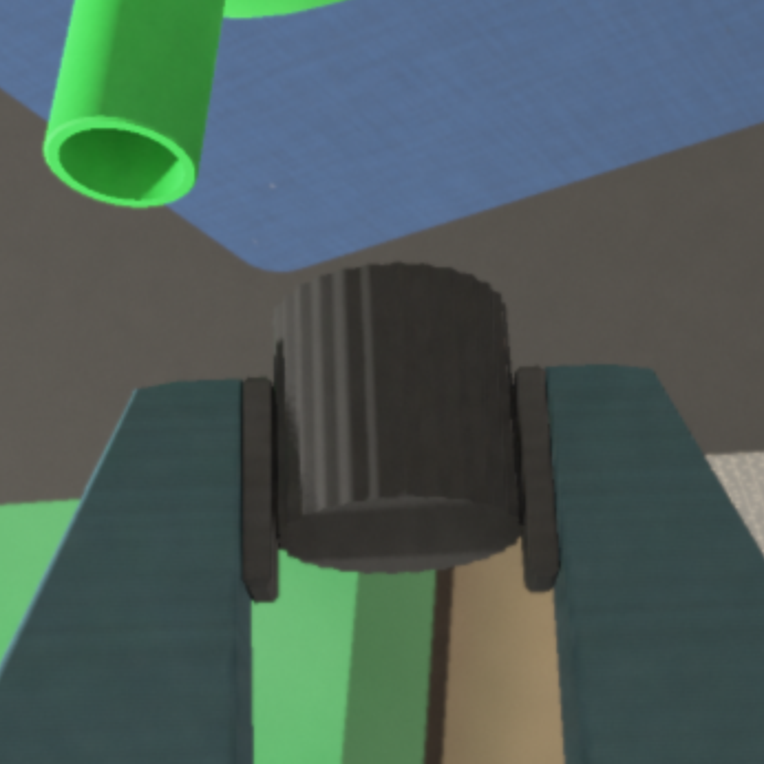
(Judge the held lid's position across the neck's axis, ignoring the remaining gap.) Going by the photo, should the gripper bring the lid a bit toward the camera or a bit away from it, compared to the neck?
A bit toward the camera, 3.2 mm.
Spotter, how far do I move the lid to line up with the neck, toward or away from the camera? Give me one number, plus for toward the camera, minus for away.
+3.2 mm
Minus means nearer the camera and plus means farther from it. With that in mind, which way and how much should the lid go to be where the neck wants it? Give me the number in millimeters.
-3.2 mm
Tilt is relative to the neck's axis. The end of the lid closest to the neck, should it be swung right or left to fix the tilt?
It should be swung right.
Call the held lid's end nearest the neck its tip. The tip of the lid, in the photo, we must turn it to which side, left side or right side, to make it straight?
right
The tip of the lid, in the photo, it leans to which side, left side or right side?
left
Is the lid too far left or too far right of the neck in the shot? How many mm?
Right, 20.8 mm
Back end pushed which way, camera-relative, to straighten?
Toward the camera.
